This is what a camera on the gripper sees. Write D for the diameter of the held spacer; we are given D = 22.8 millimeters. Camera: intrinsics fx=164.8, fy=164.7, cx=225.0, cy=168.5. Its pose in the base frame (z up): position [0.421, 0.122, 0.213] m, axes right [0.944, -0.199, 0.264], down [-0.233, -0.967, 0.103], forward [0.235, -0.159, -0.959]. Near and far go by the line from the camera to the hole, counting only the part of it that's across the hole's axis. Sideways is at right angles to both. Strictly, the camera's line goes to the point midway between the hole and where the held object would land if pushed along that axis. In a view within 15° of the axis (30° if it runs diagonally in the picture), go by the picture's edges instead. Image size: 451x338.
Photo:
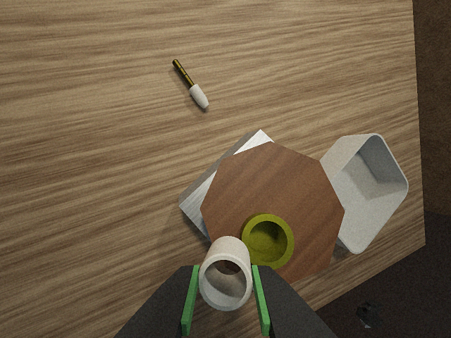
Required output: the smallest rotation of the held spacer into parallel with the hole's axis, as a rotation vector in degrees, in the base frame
[-4, 6, -3]

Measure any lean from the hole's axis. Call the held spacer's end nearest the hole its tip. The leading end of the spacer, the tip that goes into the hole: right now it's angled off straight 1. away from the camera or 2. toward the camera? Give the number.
2

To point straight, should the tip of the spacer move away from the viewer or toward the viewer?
away

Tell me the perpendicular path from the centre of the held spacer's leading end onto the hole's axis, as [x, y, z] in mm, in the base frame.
[24.5, 0.6, 4.8]

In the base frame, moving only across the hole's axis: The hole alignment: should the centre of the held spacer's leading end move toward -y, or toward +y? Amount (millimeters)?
+y, 1 mm

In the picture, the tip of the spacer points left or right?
right

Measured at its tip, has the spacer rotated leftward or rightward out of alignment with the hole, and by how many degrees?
Rightward, 7°

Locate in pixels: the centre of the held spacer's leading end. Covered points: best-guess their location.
(228, 257)

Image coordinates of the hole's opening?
(267, 241)

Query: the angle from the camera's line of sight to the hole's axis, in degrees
19°

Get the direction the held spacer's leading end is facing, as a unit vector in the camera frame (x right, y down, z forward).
[0.09, 0.08, 0.99]

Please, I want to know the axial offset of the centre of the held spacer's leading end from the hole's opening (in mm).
10 mm

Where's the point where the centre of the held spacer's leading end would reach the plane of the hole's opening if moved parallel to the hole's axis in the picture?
(228, 251)

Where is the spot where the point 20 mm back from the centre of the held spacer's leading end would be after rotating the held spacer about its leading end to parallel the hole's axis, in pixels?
(229, 273)
